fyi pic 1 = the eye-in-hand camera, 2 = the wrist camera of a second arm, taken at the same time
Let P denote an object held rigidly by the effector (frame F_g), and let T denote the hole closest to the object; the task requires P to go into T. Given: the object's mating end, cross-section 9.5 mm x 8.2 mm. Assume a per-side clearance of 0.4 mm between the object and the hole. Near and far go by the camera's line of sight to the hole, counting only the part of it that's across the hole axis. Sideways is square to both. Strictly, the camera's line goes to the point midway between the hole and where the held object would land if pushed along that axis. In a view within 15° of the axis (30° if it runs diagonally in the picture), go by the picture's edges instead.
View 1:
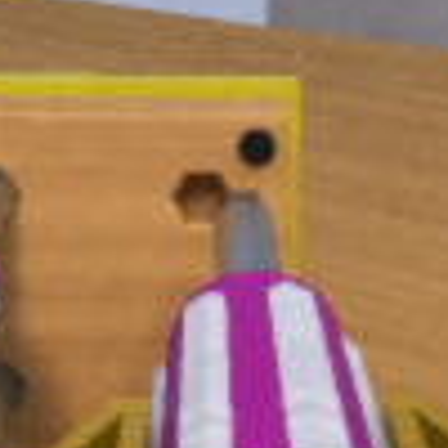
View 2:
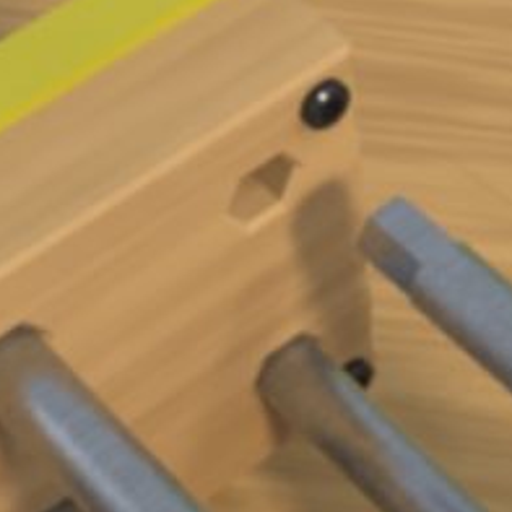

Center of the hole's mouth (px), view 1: [201, 201]
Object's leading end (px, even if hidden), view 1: [241, 213]
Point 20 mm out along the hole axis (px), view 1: [199, 232]
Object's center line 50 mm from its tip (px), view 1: [252, 315]
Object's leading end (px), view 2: [383, 225]
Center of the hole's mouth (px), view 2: [265, 193]
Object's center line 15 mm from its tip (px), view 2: [469, 300]
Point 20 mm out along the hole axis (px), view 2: [372, 292]
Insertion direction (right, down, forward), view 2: [-0.68, -0.54, 0.50]
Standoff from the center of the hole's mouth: 14.2 mm
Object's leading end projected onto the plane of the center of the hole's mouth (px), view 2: [307, 156]
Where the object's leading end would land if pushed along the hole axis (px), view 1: [240, 192]

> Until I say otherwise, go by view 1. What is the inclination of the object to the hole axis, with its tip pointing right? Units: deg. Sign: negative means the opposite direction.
-1

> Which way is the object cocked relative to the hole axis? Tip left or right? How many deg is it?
Left, 1°

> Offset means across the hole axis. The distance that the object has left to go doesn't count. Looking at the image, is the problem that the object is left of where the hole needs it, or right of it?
It's right of it.

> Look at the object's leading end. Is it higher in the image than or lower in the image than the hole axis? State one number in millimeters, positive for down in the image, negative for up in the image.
-1.6
